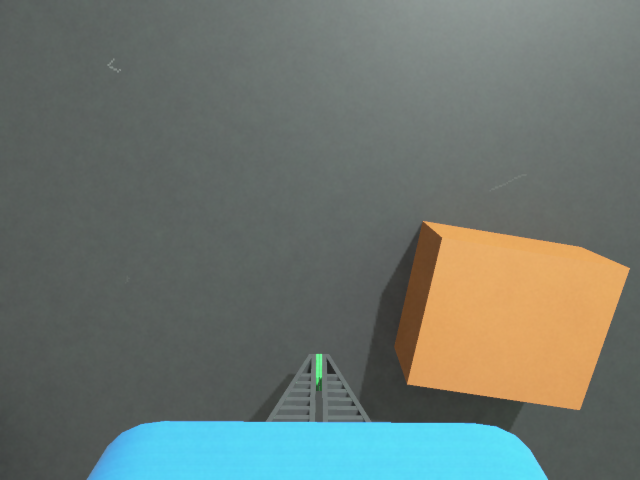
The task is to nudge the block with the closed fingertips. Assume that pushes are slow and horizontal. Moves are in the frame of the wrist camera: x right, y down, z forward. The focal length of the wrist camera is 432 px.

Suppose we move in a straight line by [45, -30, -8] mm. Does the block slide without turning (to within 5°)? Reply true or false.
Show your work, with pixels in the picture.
The push goes from [319, 360] to [438, 284].
In the picture, it goes mostly right.
The center of mass is at [498, 312].
The push's line passes above the center of mass.
Pushing right, above the center of mass, turns it clockwise.
Answer: false
